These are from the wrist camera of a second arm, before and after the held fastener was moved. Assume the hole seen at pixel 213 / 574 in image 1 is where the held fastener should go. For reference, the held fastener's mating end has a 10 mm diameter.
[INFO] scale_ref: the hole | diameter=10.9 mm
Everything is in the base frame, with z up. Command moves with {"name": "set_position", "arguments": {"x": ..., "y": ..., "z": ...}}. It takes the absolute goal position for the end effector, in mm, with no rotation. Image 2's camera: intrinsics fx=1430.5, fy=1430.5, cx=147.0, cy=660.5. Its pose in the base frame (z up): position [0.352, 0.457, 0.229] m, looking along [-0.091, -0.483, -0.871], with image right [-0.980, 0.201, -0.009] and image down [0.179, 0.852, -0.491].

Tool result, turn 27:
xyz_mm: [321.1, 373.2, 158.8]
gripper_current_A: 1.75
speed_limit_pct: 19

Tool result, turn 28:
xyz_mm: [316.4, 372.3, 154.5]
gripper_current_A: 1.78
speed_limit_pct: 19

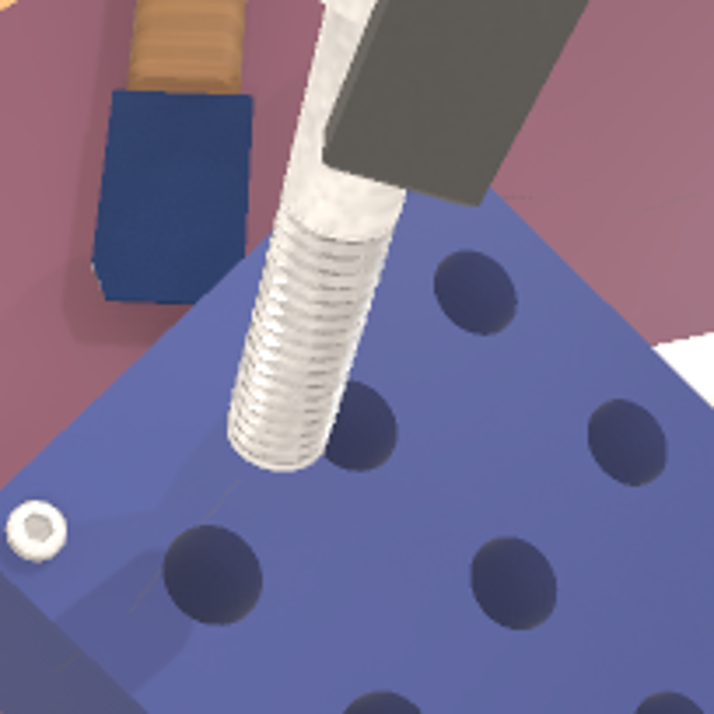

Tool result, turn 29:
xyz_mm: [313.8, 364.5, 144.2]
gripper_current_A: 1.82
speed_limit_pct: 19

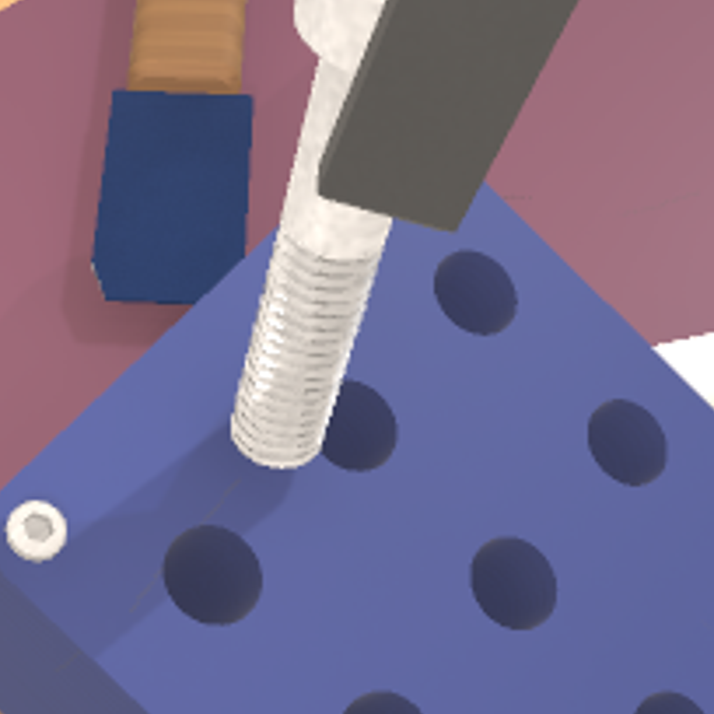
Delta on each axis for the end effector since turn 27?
[-7.3, -8.7, -14.6]

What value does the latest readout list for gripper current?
1.82 A

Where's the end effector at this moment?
[313.8, 364.5, 144.2]
